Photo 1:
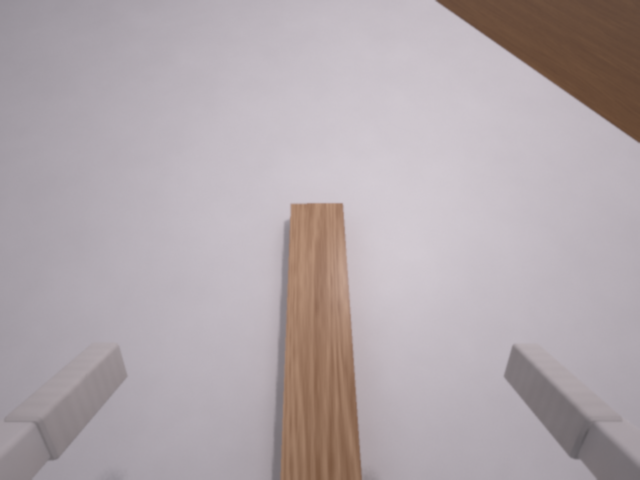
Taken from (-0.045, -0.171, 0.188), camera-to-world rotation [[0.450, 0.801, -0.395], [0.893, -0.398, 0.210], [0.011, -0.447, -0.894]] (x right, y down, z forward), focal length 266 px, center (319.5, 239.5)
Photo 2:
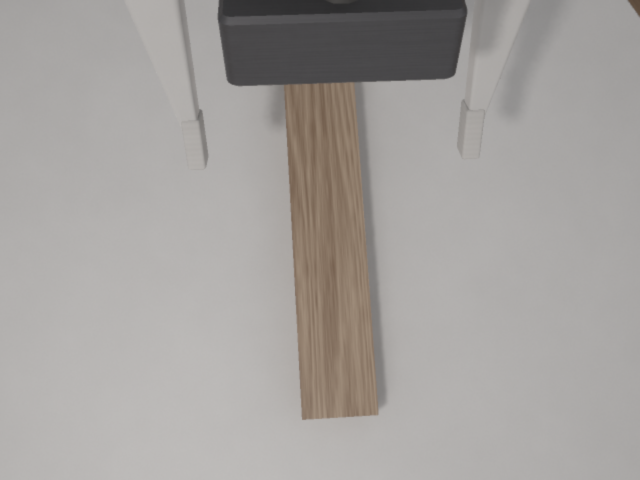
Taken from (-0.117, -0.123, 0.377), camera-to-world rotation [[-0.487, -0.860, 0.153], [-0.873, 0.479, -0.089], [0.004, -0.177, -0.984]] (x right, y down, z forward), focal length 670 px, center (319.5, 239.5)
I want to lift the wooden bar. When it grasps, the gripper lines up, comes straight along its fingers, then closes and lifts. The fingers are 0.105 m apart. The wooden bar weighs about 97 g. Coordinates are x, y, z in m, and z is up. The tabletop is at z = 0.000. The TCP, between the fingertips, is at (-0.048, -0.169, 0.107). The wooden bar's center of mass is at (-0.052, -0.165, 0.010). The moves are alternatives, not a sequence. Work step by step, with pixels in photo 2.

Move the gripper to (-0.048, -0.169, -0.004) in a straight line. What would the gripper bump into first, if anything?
Path of the gripper's tip: (333, 157) to (329, 214)
Height above the table: 0.107 m to -0.004 m
After 0.104 m, a finger hits the table at (430, 201).
Answer: The table

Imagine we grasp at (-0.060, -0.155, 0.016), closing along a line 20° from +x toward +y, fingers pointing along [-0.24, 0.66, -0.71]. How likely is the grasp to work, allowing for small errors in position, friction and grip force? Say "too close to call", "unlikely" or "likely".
Open fingertips: (245, 177) and (391, 301)
Their height above the table: 0.016 m
Way in: clear.
The fingers overlap it by 0.008 m from their tips.
They meet a corner or a slope.
That's too steep for friction to hold.
Answer: unlikely
